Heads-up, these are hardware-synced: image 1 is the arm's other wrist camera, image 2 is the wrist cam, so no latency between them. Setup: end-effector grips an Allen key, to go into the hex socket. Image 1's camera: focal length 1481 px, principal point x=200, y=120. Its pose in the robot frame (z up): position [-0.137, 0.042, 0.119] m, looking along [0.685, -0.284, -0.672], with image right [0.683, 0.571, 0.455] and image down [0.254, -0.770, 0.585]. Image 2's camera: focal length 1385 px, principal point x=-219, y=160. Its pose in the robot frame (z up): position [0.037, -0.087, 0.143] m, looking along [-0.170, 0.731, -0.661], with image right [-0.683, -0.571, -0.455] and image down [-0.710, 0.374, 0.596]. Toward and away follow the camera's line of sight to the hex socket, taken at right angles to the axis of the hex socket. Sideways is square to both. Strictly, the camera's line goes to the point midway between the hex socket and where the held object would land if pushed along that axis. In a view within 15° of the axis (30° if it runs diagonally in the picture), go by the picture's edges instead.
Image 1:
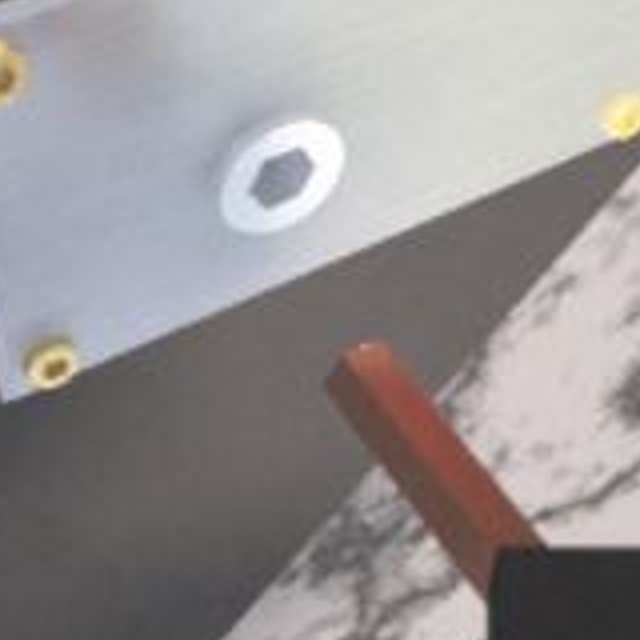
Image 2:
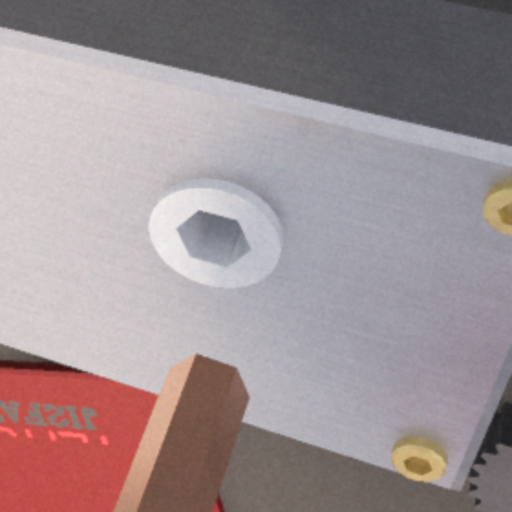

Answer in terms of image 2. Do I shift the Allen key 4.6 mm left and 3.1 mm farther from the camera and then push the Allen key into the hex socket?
No. Roll the Allen key 3° counterclockwise, as seen from its tail end. Then make that move, and slide it straight in.
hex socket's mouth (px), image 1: x=282, y=178
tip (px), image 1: x=356, y=367
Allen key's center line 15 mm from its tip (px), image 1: x=451, y=489
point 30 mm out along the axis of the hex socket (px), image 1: x=451, y=388
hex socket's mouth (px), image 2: x=213, y=239
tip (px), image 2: x=210, y=379
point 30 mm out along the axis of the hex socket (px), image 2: x=135, y=438
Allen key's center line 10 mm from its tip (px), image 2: x=182, y=456
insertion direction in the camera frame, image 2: [0.46, -0.60, 0.66]
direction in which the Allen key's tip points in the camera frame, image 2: [0.46, -0.61, 0.65]
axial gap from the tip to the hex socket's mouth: 22.3 mm
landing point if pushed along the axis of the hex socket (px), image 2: x=262, y=233
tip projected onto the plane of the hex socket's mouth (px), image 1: x=241, y=214

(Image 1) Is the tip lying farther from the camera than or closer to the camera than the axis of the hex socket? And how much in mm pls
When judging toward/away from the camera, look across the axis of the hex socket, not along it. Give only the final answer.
0.4 mm farther

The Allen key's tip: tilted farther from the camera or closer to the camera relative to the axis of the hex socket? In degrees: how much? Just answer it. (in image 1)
1° farther
